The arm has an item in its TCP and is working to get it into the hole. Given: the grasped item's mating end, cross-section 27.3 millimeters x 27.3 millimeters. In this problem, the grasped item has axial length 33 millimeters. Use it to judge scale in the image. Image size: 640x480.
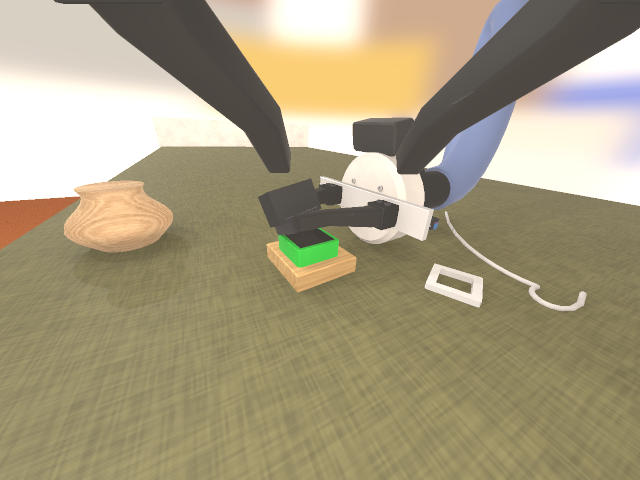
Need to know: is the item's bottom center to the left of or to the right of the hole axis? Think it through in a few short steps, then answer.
Bottom at x=300, y=228, hole at x=308, y=236
Gap along the axis ≈ 7.2 mm
Pushed straight in, it lands at x=300, y=236
Its miss has a component of 7.8 px to the left
Scale that way ≈ 1.25 px/mm
Offset = 7.8 / 1.25 = 6.2 mm
Final answer: left
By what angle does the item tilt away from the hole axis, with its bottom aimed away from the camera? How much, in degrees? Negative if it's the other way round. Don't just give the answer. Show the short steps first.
If it were straight, the item would be seen about 67° from end-on
It's seen about 83° from end-on
Its top leans 83 - 67 = 16° further from the camera, so its bottom points nearer to the camera
Final answer: -16
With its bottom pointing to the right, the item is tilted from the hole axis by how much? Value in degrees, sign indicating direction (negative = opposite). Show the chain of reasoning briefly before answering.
Bottom at x=300, y=228
30 mm back along its center line: x=286, y=191
If it were straight, that would be at x=300, y=190
The difference has a component of 14.2 px to the left
At about 1.36 px/mm, that's 14.2 / 1.36 = 10.4 mm
Its top leans asin(10.4 / 30) = 20° that way, so its bottom points to the right
Final answer: 20
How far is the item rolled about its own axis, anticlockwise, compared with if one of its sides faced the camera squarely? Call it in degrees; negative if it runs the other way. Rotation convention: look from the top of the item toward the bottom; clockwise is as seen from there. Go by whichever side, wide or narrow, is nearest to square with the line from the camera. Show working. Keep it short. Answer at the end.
Across its bottom, its midline runs from x=286, y=234 to x=312, y=222
Square to the camera, that would run from x=284, y=234 to x=315, y=222
So it's rolled about 29° anticlockwise
Final answer: 29
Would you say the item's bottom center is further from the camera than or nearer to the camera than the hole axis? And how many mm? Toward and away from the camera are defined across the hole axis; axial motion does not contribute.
nearer, 1.2 mm
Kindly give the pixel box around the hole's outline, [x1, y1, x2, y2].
[282, 226, 335, 248]
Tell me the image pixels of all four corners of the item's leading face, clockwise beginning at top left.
x=279, y=235, x=304, y=223, x=322, y=221, x=294, y=233
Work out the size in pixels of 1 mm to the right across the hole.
1.2
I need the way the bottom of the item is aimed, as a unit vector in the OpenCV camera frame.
[0.33, 0.92, 0.20]
